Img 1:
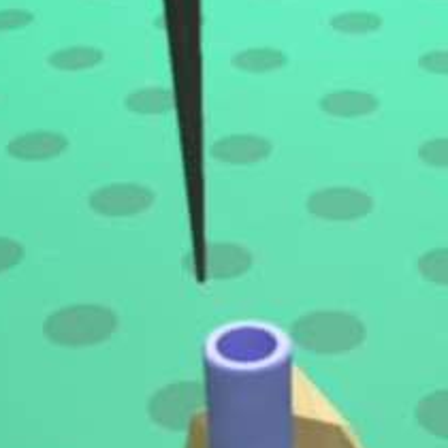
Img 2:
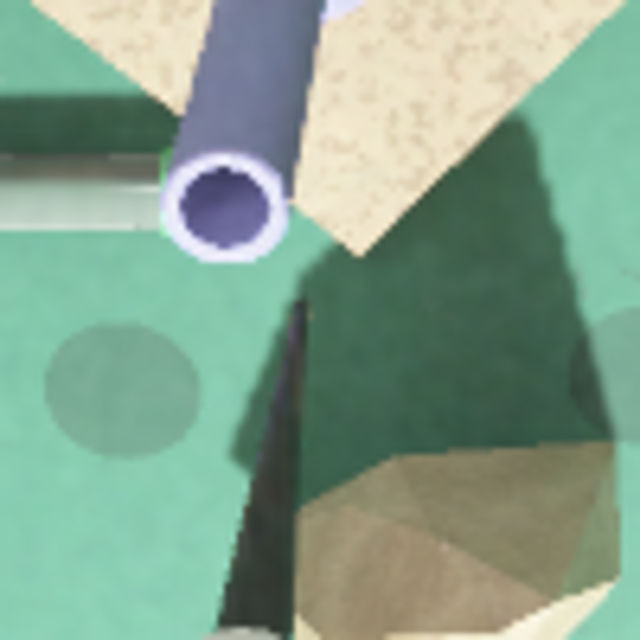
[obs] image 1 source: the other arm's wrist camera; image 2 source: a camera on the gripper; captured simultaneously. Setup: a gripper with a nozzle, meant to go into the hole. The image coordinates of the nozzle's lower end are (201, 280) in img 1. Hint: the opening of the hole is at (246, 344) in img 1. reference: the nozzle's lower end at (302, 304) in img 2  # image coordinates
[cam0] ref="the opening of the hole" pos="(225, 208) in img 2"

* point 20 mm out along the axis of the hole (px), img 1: (239, 179)
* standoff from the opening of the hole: 3.8 mm
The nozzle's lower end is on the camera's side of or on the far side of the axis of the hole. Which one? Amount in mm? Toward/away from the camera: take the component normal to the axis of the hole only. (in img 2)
5.0 mm to the far side
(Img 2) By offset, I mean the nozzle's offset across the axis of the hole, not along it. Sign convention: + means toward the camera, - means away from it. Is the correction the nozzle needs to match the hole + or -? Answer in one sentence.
The correction is +.
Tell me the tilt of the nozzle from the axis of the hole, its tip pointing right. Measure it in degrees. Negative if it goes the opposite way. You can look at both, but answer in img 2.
0
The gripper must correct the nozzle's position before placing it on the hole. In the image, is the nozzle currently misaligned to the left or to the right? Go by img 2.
To the right
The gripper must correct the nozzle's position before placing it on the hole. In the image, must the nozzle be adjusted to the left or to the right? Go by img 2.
To the left
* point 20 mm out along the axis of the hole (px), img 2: (198, 328)
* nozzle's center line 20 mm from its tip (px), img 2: (283, 433)
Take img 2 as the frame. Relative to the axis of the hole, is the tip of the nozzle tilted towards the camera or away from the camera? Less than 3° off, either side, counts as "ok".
ok
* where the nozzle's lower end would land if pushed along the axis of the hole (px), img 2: (305, 282)
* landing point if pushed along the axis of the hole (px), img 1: (203, 309)
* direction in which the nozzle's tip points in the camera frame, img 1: [0.03, 0.76, 0.65]
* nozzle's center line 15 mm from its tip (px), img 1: (192, 157)
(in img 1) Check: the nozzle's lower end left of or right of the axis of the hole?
left
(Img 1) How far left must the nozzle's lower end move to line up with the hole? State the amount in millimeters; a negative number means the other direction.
-4.5
